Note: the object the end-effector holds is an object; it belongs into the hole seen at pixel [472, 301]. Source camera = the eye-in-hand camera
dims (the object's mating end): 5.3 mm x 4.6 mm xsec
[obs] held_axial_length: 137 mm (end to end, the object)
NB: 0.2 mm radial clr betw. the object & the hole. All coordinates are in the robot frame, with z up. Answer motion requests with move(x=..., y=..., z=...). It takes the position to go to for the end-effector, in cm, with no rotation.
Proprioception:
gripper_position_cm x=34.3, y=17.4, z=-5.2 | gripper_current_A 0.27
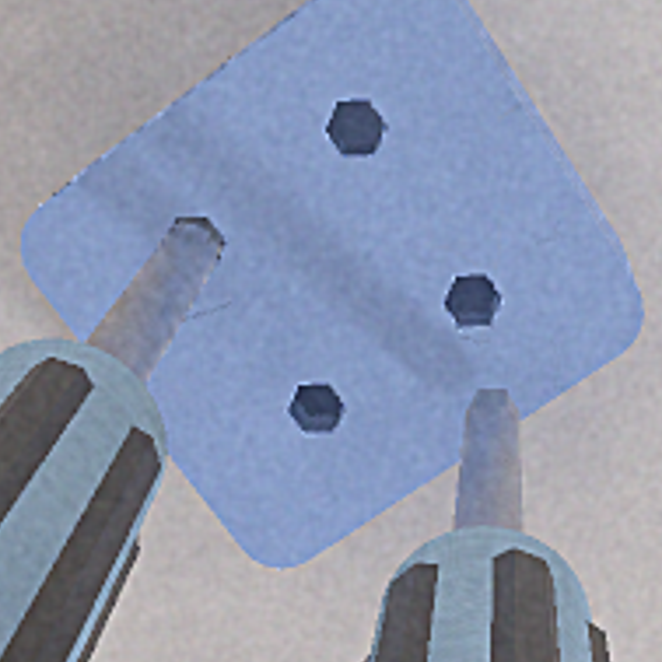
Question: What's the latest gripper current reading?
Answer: 0.27 A
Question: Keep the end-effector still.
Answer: move(x=34.3, y=17.4, z=-5.2)
